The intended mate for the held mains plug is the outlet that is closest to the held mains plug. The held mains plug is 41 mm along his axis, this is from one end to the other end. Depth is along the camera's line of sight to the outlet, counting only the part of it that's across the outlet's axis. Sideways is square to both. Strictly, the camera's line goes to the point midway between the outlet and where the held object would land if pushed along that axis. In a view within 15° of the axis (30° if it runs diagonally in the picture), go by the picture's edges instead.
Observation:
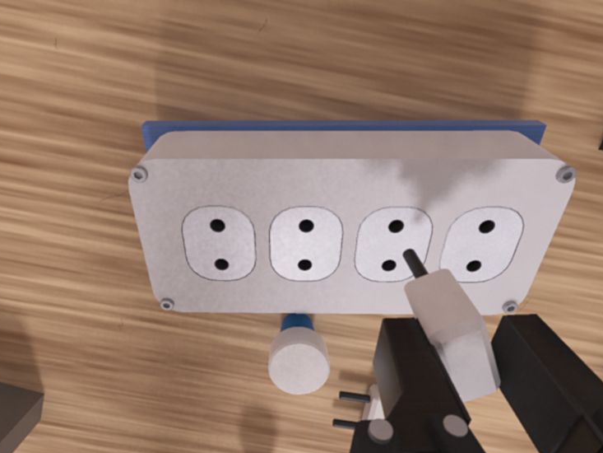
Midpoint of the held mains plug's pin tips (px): (415, 272)
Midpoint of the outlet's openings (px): (392, 246)
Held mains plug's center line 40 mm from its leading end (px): (468, 364)
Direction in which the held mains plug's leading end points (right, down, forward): [-0.06, -0.55, 0.83]
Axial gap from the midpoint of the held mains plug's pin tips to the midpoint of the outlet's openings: 23.5 mm
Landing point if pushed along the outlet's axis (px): (399, 236)
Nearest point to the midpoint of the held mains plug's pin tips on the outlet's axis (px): (406, 283)

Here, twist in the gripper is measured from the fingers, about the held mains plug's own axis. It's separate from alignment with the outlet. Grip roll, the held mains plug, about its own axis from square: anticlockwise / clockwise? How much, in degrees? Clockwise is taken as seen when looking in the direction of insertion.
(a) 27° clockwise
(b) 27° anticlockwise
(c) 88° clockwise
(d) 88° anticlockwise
b

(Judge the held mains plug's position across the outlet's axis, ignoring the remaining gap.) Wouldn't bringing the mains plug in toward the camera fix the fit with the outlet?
No

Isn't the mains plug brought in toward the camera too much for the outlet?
Yes

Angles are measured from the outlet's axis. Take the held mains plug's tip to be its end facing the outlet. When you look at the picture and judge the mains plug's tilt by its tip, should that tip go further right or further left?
The tip should go further right.

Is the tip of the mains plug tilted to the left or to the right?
The tip is tilted to the left.

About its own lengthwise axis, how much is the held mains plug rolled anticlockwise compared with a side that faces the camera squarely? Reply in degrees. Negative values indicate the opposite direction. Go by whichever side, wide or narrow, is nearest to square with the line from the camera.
-7

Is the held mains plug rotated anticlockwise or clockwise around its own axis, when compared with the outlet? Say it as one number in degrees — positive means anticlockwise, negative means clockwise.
25
